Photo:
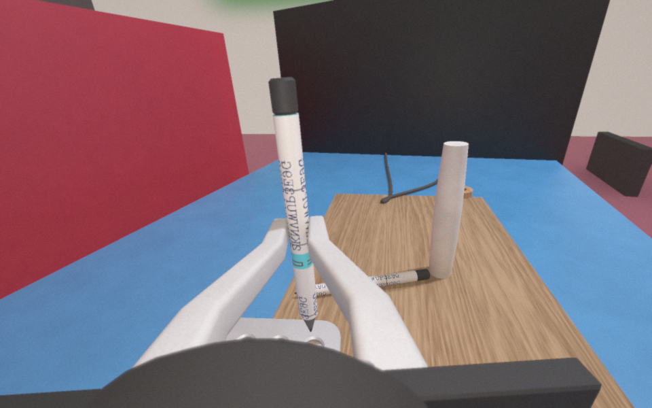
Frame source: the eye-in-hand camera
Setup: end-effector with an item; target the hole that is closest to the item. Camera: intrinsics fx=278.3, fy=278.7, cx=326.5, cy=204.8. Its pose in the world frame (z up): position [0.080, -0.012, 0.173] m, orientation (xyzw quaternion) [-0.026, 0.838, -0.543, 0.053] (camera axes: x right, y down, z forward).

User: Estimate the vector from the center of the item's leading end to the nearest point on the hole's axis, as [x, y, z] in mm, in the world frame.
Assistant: [-0.3, 0.2, 0.0]
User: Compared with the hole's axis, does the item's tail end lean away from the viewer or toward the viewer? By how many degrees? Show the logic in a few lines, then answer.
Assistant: If it were straight, the item would be seen about 42° from end-on
It's seen about 42° from end-on
Its tail end leans 42 - 42 = 0°
Answer: 0°
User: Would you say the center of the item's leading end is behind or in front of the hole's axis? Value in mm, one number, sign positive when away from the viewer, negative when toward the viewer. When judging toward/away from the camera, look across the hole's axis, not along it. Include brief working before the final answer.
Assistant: Leading end at (310, 331), hole at (312, 346)
Gap along the axis ≈ 11.0 mm
Pushed straight in, it lands at (312, 345)
Its miss has a component of 0.5 px away from the viewer
Scale that way ≈ 1.55 px/mm
Offset = 0.5 / 1.55 = 0.3 mm
Answer: 0.3
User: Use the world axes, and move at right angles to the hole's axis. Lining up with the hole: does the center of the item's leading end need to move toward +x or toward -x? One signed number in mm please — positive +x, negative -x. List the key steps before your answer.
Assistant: Move to the right ≈ 0.2 mm, along [-0.97, -0.24, 0.00]
Move away from the viewer ≈ -0.3 mm, along [0.24, -0.97, 0.00]
x: 0.2 × -0.97 + -0.3 × 0.24 = -0.3 mm
Answer: -0.3
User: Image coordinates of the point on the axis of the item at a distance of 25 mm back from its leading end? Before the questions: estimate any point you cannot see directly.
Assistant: (306, 294)
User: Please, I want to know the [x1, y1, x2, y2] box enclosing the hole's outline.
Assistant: [303, 338, 322, 355]
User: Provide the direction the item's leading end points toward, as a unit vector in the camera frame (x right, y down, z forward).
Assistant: [0.06, 0.91, 0.40]
